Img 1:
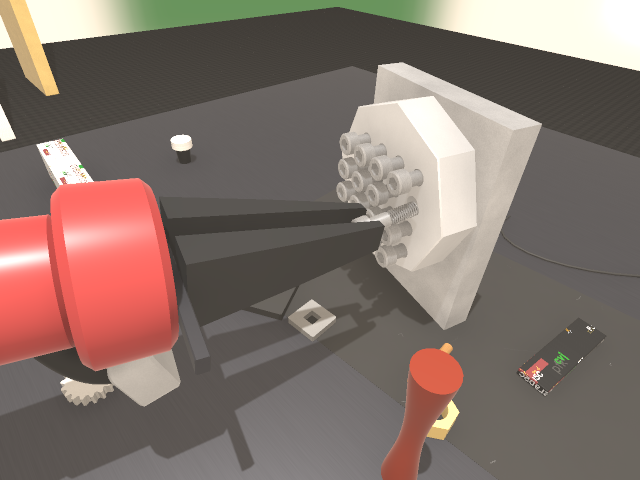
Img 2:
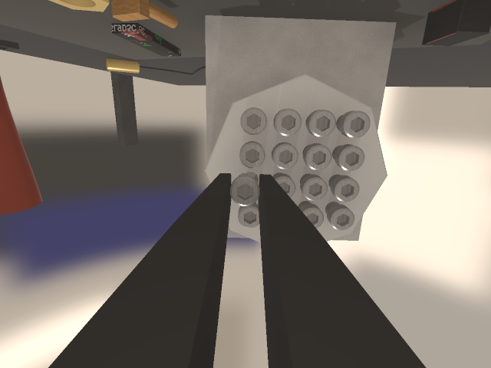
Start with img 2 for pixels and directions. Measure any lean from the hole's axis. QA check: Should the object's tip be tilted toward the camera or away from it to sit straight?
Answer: The tip should be tilted 8° toward the camera.

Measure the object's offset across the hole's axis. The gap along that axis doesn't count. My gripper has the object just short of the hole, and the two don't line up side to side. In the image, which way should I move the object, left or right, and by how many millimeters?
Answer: Right, 4.5 mm

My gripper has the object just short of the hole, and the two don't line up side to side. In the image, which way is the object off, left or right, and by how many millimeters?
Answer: Left, 4.5 mm

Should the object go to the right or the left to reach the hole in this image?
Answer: The right
